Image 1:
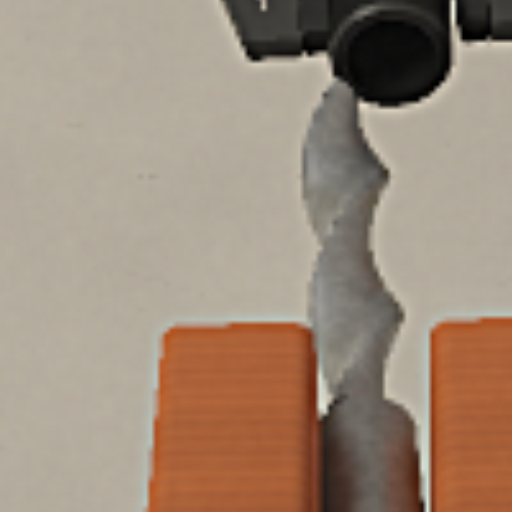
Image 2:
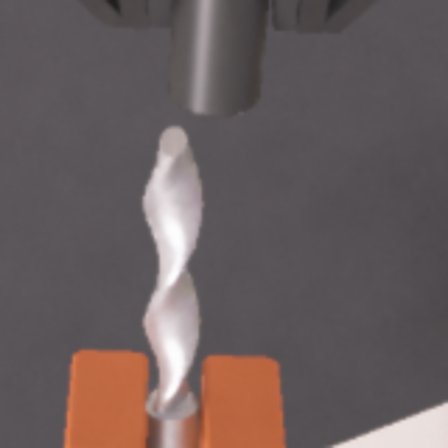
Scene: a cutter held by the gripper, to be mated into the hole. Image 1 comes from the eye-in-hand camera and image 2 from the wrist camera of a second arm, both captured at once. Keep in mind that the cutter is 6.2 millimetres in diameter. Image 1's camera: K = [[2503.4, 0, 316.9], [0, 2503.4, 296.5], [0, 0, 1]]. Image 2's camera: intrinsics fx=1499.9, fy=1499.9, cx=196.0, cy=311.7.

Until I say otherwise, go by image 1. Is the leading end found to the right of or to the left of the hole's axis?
Left
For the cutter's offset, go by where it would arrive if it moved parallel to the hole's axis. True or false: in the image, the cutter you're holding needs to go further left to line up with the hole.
False
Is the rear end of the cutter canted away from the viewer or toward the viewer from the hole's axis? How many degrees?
Toward, 1°
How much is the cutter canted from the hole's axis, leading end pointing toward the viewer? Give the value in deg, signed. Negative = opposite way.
-1
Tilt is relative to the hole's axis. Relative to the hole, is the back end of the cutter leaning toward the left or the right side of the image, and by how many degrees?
Toward the right side, 3 degrees
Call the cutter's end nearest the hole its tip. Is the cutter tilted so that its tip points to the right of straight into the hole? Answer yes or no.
no
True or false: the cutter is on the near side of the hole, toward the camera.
False
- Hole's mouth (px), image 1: x=391, y=58
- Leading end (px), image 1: x=340, y=116
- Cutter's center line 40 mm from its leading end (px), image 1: x=370, y=493
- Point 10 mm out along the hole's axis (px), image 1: x=393, y=136
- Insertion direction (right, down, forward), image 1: [0.01, -0.62, 0.78]
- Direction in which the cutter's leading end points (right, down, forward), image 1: [-0.04, -0.61, 0.79]
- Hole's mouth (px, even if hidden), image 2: x=213, y=95
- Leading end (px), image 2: x=173, y=141
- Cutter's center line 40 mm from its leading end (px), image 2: x=170, y=437
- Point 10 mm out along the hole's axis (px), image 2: x=207, y=181
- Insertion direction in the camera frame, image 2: [0.06, -0.80, -0.60]
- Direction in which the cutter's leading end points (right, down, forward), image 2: [0.02, -0.81, -0.59]
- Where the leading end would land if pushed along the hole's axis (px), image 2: x=176, y=89
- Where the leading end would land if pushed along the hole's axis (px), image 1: x=341, y=70
